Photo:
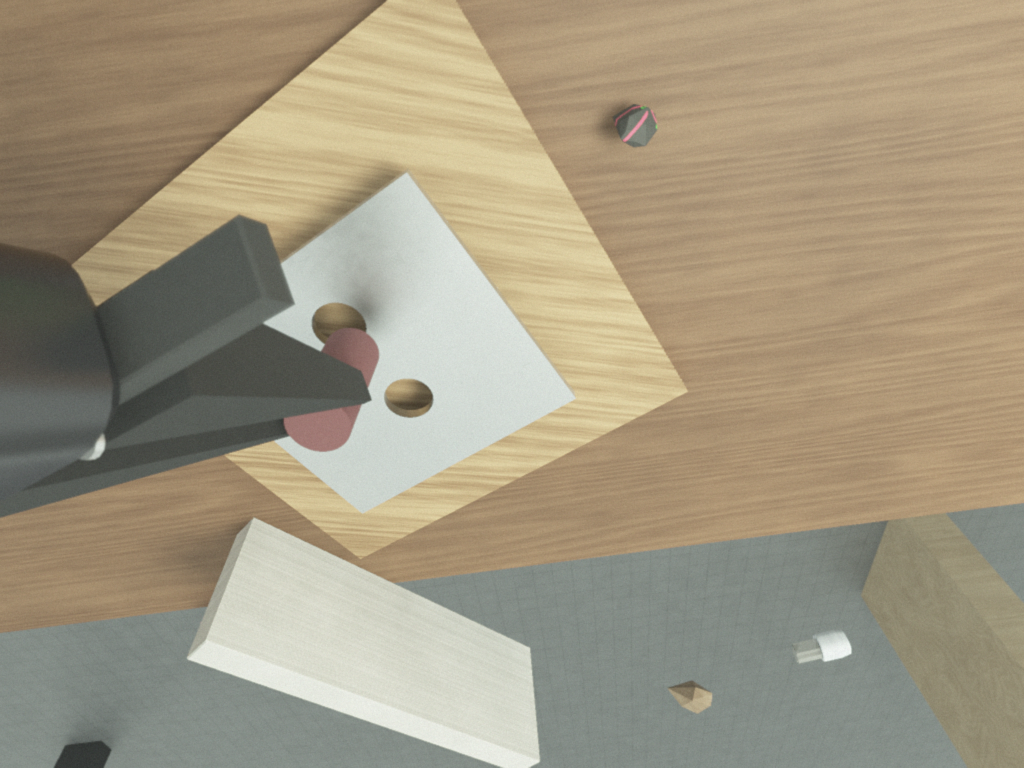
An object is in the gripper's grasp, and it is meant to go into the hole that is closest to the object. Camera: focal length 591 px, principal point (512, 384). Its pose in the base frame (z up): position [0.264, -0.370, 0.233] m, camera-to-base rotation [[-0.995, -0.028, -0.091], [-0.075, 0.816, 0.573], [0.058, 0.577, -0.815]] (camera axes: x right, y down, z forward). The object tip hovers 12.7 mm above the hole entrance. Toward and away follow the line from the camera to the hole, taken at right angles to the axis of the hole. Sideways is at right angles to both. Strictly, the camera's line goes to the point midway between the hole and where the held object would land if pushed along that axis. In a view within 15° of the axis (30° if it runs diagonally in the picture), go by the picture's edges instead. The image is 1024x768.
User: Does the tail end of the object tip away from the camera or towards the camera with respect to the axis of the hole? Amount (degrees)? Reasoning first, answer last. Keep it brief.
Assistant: Tip at (352, 352)
30 mm back along its center line: (329, 399)
If it were straight, that would be at (335, 406)
The difference has a component of 4.7 px towards the camera
At about 2.69 px/mm, that's 4.7 / 2.69 = 1.7 mm
Its tail end leans asin(1.7 / 30) = 3° that way, so its tip points away from the camera
Final answer: 3° towards
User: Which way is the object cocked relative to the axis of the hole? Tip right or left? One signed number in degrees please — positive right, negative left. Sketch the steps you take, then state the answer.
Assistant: Tip at (352, 352)
30 mm back along its center line: (329, 399)
If it were straight, that would be at (335, 406)
The difference has a component of 7.9 px left
At about 3.56 px/mm, that's 7.9 / 3.56 = 2.2 mm
Its tail end leans asin(2.2 / 30) = 4° that way, so its tip points right
Final answer: +4
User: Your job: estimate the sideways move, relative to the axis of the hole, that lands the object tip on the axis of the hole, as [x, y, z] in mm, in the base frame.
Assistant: [6.4, -2.3, 0.0]
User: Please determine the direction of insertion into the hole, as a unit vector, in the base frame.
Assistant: [0.00, 0.00, -1.00]
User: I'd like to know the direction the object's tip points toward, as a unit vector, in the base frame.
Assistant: [-0.05, 0.08, -1.00]
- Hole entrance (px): (339, 326)
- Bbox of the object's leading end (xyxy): [325, 327, 379, 375]
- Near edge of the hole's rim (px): (346, 304)
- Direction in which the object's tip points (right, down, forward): [-0.01, -0.51, 0.86]
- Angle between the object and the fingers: 36°
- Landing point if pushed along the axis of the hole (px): (358, 332)
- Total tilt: 5°
